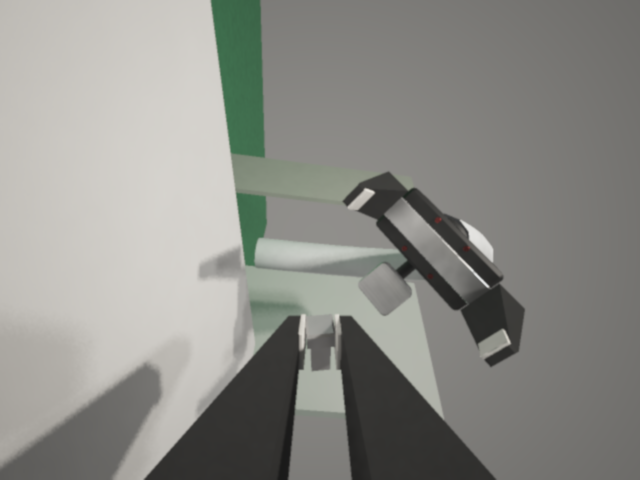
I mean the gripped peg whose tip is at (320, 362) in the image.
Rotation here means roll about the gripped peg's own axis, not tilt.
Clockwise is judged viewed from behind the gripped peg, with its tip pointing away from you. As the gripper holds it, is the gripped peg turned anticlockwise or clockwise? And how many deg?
anticlockwise, 6°
